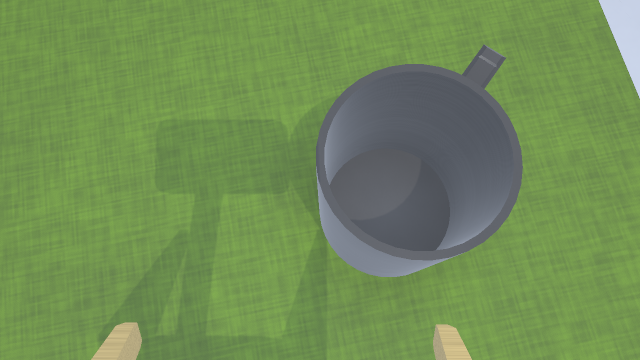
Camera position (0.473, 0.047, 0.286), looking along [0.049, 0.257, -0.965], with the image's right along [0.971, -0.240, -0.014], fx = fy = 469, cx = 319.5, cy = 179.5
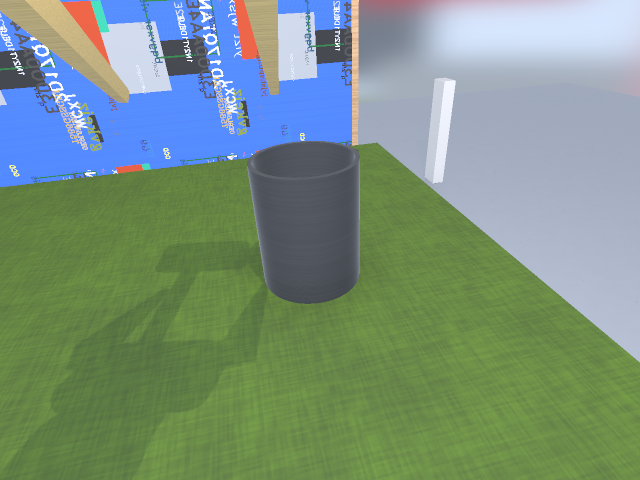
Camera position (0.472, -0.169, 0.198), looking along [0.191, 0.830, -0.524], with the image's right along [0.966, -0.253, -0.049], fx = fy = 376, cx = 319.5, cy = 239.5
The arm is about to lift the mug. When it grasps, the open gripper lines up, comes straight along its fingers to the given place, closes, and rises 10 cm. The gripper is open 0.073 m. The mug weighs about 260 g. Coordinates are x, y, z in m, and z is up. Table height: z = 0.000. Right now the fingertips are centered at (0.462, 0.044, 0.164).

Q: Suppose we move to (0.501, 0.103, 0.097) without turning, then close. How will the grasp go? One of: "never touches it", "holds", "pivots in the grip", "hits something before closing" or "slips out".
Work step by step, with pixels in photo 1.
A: Open fingertips: (271, 157) and (444, 157)
Their height above the table: 0.097 m
Way in: clear.
The fingers overlap it by 0.013 m from their tips.
Width at the pads: 0.005 m
Once gripped, the pads press on it head-on.
Weight: about 260 g
Center of mass: (403, 182)
The pads can hold that.
Answer: holds
